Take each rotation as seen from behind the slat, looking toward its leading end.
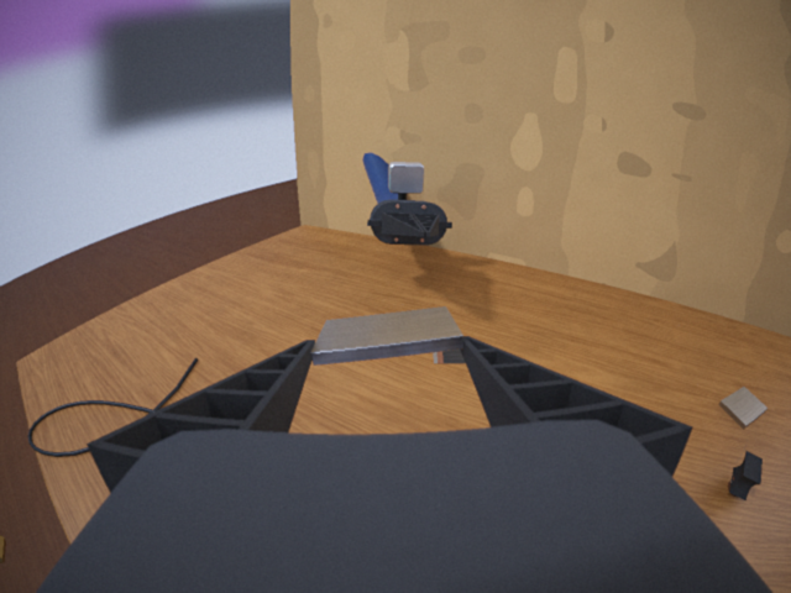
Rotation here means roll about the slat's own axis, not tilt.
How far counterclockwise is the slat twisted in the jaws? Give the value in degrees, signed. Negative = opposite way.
5.5
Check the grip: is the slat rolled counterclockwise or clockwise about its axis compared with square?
Counterclockwise
